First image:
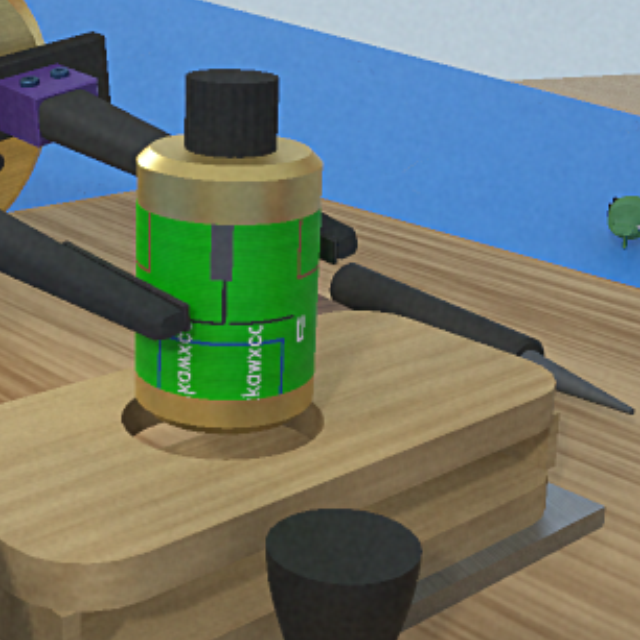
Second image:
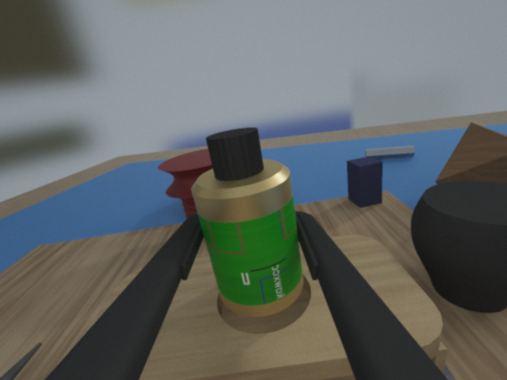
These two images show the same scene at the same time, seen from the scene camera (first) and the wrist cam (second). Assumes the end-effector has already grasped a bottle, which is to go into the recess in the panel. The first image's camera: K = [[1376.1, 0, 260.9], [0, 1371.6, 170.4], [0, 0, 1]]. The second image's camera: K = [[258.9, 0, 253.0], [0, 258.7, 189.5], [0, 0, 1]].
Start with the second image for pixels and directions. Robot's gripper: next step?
It's lined up and straight, so slide it straight in.
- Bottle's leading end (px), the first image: [223, 402]
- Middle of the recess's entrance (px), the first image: [223, 416]
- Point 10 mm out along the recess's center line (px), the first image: [224, 362]
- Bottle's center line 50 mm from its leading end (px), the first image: [231, 117]
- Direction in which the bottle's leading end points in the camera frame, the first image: [-0.03, 0.97, 0.23]
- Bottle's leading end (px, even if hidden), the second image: [261, 286]
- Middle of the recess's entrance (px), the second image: [263, 292]
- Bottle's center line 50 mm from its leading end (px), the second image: [236, 155]
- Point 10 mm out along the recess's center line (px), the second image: [258, 270]
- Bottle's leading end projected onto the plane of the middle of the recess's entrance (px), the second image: [263, 292]
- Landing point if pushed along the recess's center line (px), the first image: [223, 416]
